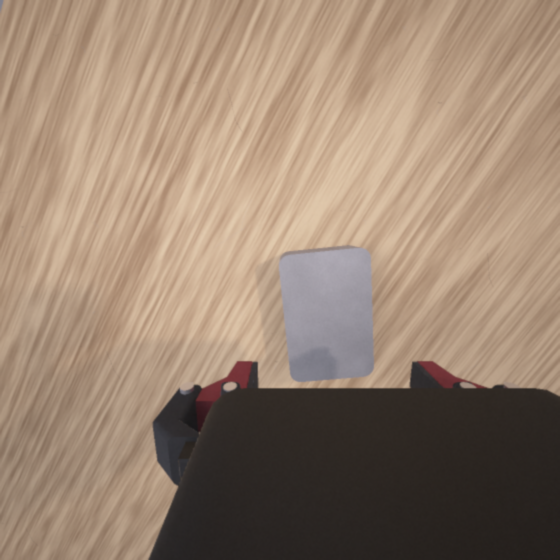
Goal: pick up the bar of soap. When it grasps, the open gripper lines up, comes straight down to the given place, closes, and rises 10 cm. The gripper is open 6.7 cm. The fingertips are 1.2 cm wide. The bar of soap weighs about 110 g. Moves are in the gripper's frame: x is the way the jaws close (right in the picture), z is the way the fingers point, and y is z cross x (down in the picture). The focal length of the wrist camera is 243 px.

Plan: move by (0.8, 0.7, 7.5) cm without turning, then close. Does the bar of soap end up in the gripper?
Yes.

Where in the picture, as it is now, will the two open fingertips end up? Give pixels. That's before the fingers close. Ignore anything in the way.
(278, 324) and (368, 323)
